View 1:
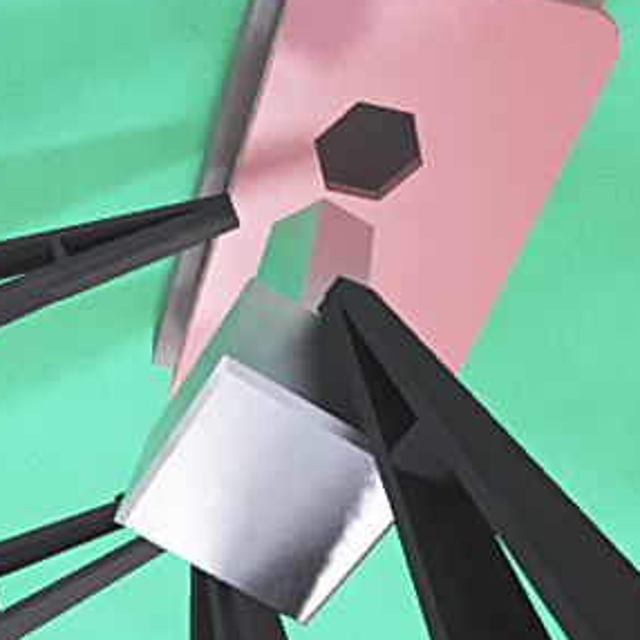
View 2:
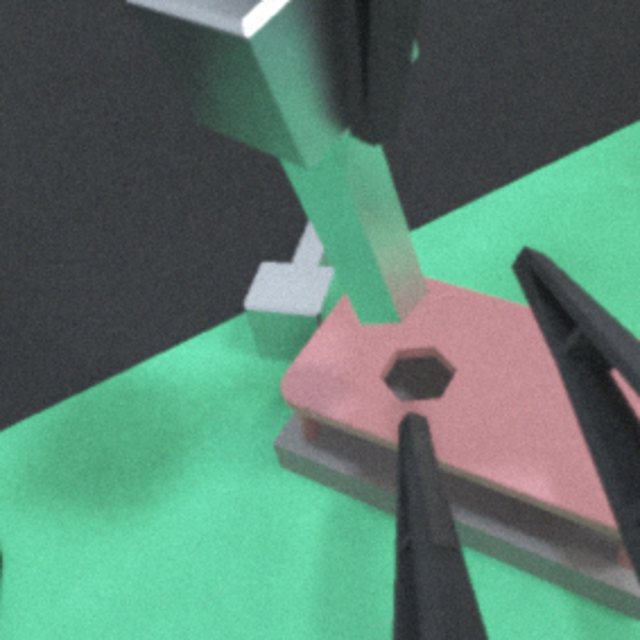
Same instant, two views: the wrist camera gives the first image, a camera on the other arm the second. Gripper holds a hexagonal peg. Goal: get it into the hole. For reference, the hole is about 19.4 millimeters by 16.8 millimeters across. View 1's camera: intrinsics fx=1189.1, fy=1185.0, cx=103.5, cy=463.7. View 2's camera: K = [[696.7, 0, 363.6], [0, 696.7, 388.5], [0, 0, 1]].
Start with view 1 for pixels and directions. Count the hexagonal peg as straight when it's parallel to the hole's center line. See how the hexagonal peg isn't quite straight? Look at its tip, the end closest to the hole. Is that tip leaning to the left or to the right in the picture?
Right

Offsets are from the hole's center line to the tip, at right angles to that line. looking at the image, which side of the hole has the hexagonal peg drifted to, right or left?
left

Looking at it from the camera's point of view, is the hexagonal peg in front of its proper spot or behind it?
front

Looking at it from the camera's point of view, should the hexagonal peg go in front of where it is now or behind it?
behind

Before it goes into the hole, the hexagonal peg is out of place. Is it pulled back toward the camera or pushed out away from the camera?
Pulled back

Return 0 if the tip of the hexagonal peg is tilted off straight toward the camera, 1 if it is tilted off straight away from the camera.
1

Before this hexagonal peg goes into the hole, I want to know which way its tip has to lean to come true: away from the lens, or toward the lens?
Toward the lens

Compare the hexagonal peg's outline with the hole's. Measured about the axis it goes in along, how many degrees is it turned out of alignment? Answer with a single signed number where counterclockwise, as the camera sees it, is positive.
-14 degrees

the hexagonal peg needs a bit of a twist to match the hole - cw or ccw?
ccw

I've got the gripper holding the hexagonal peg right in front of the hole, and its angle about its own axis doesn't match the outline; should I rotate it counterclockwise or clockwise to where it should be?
Rotate it 14° counterclockwise.
